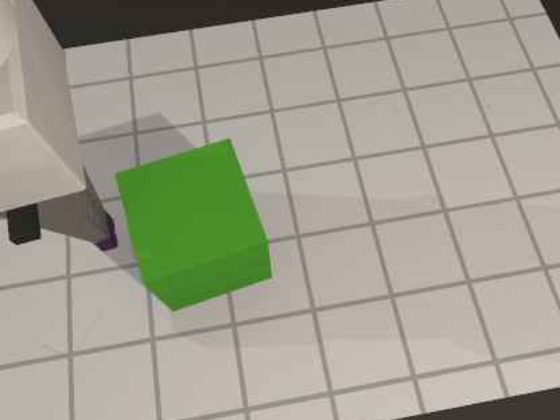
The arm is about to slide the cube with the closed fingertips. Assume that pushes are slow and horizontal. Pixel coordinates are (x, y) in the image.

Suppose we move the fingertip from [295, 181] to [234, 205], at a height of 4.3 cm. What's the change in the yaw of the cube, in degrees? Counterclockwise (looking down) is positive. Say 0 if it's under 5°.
0
